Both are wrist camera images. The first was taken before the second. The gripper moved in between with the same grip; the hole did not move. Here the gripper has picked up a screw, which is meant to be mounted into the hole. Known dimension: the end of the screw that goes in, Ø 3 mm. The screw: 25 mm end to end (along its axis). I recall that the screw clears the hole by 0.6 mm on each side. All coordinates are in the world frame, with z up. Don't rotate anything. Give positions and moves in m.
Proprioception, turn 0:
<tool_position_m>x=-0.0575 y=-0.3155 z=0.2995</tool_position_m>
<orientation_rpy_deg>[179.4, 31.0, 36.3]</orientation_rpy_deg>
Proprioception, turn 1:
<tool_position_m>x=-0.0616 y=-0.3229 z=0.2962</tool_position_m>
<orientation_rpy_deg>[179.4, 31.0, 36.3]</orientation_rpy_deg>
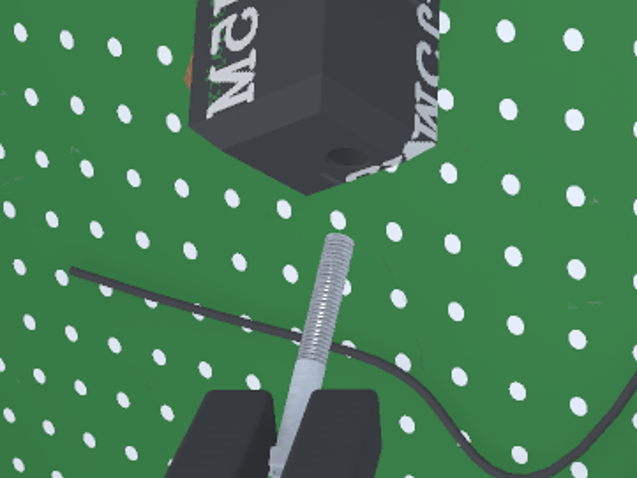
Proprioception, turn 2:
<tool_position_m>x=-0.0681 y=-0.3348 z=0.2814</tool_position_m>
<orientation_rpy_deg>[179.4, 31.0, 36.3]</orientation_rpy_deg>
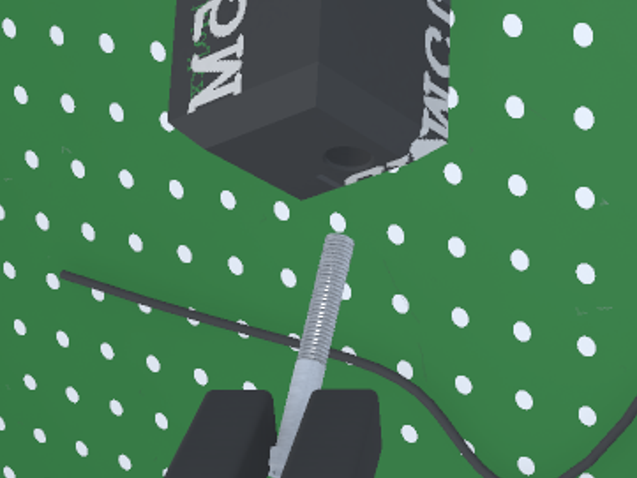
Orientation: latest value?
[179.4, 31.0, 36.3]
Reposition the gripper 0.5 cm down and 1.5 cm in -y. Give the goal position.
x=-0.0681 y=-0.3498 z=0.2764
